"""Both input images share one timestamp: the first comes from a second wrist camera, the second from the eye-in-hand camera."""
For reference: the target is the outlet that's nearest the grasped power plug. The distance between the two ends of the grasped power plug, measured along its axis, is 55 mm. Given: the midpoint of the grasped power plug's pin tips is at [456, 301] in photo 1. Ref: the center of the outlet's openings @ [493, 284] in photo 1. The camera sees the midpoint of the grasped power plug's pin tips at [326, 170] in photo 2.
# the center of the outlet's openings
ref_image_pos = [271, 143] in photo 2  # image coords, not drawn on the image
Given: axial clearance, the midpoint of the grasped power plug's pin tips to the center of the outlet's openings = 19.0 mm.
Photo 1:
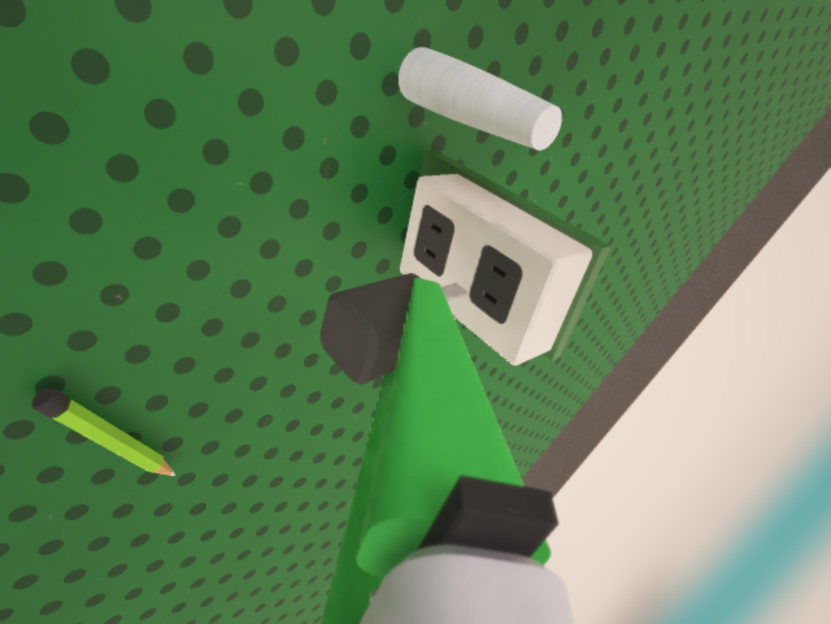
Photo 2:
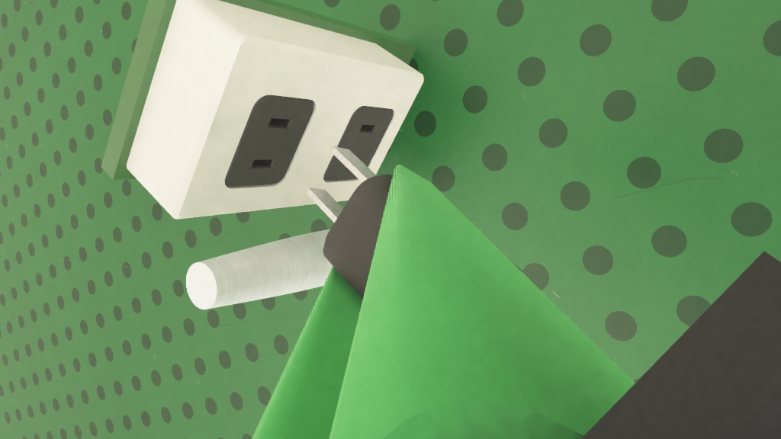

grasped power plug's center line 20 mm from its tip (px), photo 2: [375, 218]
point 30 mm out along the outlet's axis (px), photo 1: [439, 300]
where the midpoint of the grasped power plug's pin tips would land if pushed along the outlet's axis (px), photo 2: [279, 131]
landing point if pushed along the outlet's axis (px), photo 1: [489, 291]
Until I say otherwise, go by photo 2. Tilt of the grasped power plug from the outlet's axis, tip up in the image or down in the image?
up
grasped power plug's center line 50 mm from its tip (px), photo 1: [355, 336]
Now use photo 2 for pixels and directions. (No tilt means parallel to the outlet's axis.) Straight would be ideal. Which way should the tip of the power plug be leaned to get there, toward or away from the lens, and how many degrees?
Toward the lens, 3.4°
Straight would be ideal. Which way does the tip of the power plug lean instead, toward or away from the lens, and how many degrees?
Away from the lens, 3.4°
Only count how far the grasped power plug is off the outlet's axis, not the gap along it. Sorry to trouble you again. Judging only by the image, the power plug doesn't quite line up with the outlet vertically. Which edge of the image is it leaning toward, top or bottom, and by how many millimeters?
Top, 4.1 mm
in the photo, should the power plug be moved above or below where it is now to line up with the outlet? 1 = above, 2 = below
2
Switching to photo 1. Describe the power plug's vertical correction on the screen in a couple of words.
Move it up
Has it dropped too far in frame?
Yes
